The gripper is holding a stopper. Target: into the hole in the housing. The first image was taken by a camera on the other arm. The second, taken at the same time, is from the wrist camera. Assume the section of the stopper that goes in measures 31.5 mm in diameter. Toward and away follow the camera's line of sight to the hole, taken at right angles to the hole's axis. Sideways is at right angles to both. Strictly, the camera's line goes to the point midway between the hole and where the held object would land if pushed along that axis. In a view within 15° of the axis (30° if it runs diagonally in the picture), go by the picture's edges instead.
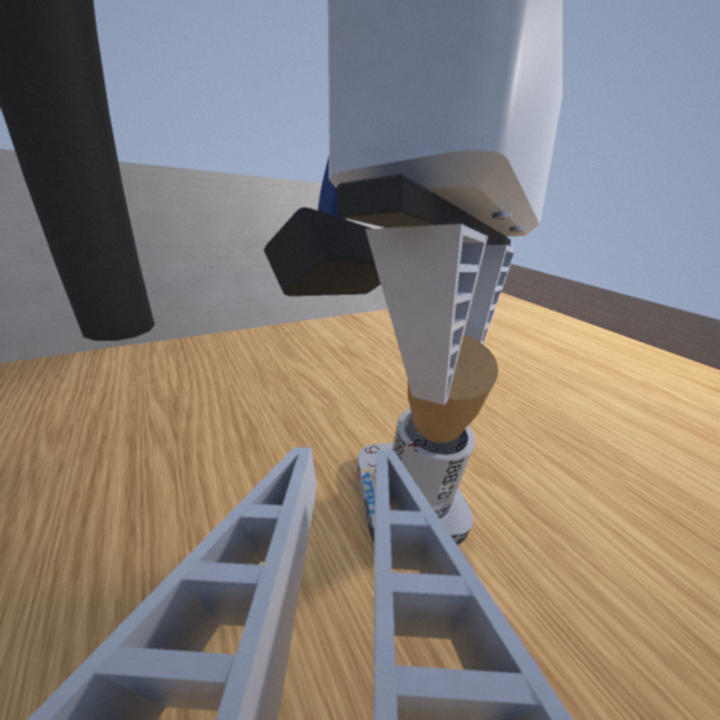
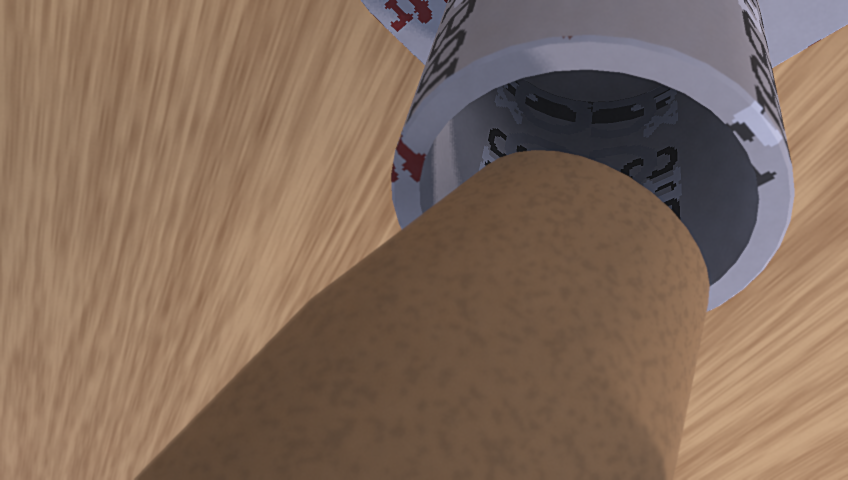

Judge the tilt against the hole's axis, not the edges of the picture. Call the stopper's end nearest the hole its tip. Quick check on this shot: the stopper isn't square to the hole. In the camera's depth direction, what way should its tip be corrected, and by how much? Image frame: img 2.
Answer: Away from the camera, 2°

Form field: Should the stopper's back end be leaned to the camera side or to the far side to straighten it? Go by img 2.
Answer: The back end should be leaned 2° to the camera side.

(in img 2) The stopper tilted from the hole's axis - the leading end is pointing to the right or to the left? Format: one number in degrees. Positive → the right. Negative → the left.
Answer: +21

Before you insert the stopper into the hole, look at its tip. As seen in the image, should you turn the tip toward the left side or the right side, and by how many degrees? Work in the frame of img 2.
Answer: The left side, 21 degrees
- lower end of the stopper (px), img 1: (437, 419)
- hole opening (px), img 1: (435, 429)
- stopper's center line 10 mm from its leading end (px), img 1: (440, 408)
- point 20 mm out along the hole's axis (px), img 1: (444, 397)
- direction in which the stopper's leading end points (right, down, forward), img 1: [0.07, 0.67, 0.74]
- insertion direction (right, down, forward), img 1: [-0.09, 0.87, 0.49]
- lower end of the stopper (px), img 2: (577, 258)
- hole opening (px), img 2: (581, 212)
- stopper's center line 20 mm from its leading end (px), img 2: (469, 426)
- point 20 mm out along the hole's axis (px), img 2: (567, 379)
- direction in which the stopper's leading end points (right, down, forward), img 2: [0.52, -0.64, 0.57]
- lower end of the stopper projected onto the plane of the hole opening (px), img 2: (581, 211)
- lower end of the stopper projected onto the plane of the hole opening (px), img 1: (435, 429)
